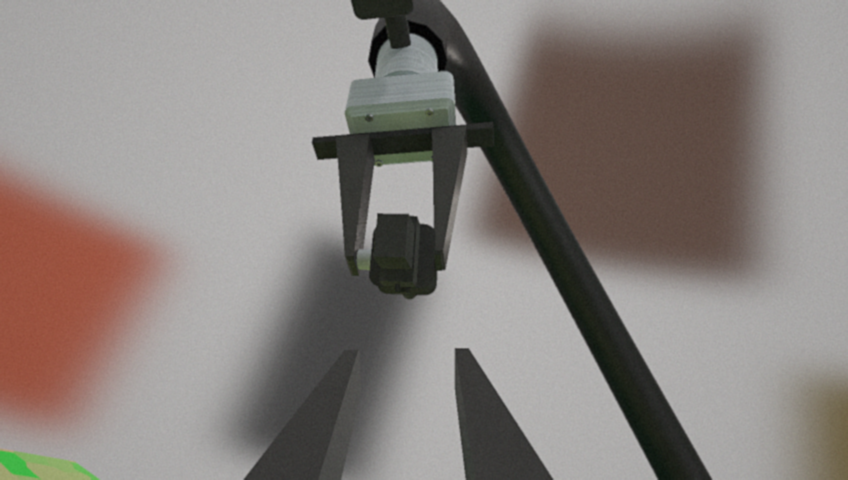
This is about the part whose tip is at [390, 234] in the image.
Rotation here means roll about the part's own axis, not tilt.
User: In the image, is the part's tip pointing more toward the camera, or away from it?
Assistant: toward
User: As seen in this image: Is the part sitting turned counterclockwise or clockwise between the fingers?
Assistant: clockwise
